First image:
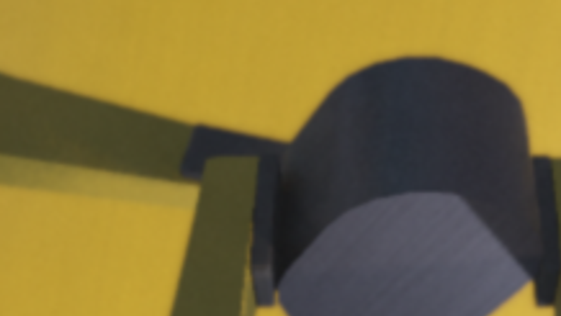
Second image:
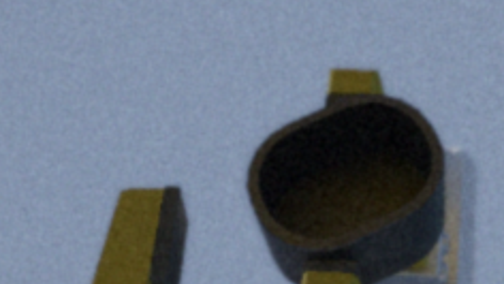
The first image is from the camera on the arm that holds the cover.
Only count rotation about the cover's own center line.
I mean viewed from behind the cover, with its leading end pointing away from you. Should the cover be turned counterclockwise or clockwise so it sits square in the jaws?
Counterclockwise
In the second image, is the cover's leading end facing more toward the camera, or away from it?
Toward
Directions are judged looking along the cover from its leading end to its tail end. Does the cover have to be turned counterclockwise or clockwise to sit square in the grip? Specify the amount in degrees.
30° clockwise
